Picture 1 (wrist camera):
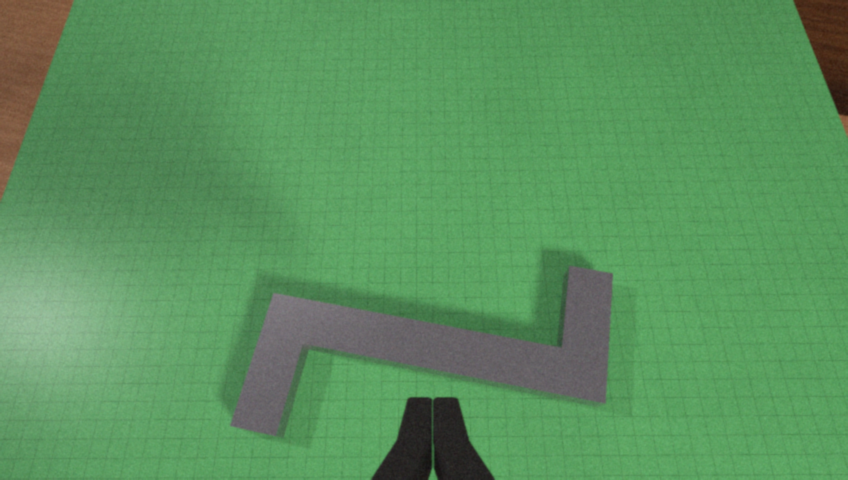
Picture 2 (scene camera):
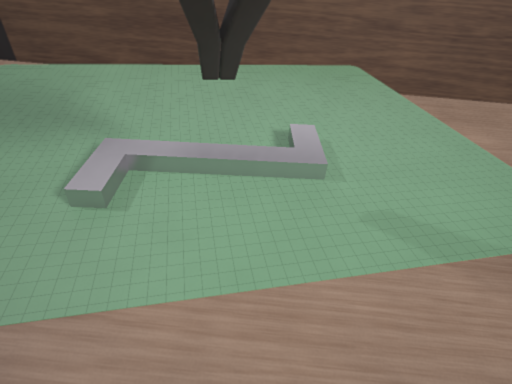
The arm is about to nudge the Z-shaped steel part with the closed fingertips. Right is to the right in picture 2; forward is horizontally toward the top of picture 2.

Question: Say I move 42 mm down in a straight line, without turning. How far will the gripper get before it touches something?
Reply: All the way
